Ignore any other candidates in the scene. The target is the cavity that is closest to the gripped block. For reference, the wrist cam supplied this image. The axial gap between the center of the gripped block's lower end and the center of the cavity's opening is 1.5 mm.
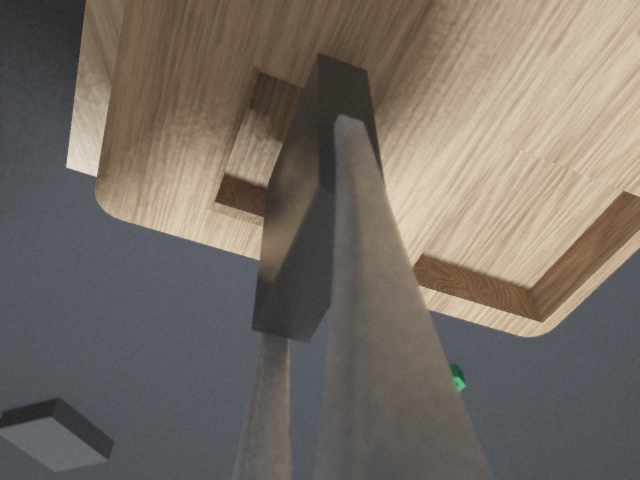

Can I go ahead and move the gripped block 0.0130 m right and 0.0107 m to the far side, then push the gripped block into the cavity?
No. That move goes the wrong way. Shift the gripped block 0.0130 m left and 0.0107 m to the far side. Then guide it straight in.

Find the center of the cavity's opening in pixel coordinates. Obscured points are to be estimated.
x=263, y=156

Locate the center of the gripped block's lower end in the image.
x=313, y=129

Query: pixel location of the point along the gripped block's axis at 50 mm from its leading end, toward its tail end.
x=312, y=262

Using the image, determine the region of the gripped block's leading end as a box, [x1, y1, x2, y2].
[270, 54, 364, 191]

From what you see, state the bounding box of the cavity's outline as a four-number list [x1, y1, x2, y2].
[213, 74, 320, 222]

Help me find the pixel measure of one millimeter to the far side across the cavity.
3.1

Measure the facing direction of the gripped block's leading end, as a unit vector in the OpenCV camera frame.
[0.00, -0.67, 0.74]

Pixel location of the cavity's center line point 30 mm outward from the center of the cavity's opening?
x=252, y=224

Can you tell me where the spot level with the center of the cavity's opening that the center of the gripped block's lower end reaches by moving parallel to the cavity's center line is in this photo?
x=313, y=126

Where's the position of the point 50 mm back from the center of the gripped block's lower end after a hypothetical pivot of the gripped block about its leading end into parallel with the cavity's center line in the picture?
x=311, y=258
